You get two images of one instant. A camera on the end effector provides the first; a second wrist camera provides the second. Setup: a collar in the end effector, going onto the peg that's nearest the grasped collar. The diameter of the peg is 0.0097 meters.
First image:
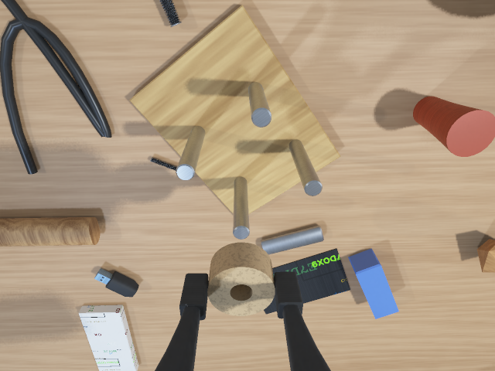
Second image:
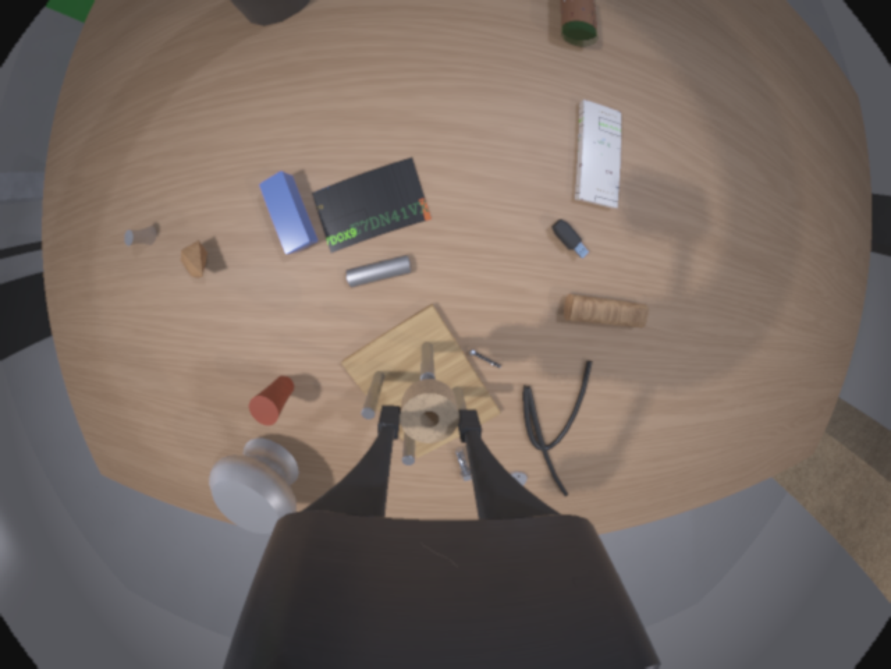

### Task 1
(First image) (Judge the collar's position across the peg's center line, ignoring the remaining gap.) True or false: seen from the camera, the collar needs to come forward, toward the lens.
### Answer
False

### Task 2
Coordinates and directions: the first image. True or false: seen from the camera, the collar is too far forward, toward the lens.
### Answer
True
